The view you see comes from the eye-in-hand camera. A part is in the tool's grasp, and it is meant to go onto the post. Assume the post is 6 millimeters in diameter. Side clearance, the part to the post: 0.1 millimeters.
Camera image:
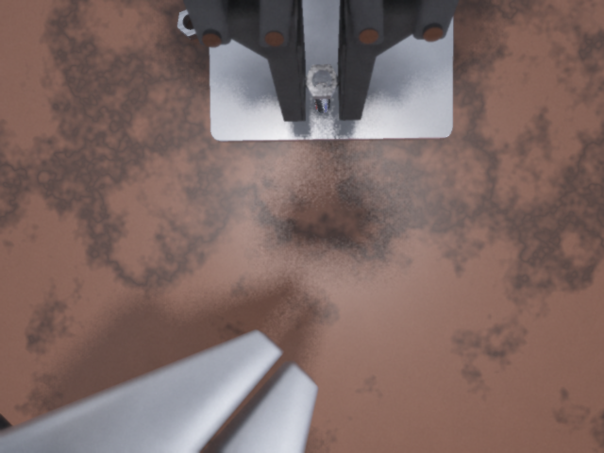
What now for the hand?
It's lined up and straight, so push it straight on.
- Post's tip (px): (322, 91)
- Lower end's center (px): (321, 84)
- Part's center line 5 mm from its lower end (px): (321, 80)
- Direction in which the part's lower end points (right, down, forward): [0.04, -0.04, 1.00]

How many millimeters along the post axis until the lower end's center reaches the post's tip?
Hard to tell when looking along the axis: about 0 to 14 mm. A look from the side would help.
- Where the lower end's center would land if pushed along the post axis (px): (321, 91)
